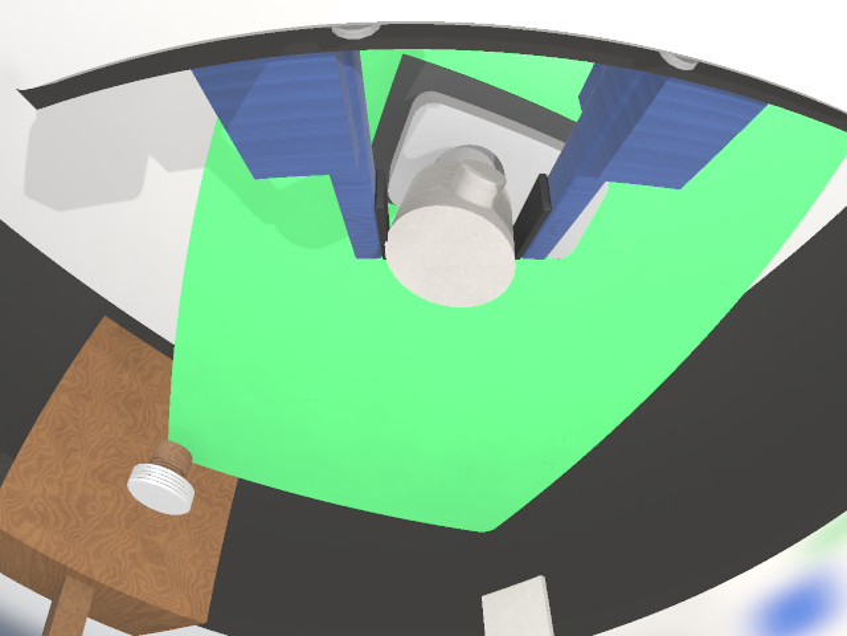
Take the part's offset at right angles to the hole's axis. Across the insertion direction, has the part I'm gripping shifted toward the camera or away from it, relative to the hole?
It has shifted toward the camera.

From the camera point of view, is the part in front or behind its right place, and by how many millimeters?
In front, 3.2 mm

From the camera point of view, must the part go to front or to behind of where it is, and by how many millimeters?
To behind, 3.2 mm

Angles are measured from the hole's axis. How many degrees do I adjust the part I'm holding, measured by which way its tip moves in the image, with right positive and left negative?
-9°

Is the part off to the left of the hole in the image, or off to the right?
It's off to the left.

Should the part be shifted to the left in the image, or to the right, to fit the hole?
It should be shifted to the right.

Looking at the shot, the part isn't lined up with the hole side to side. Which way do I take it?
Right
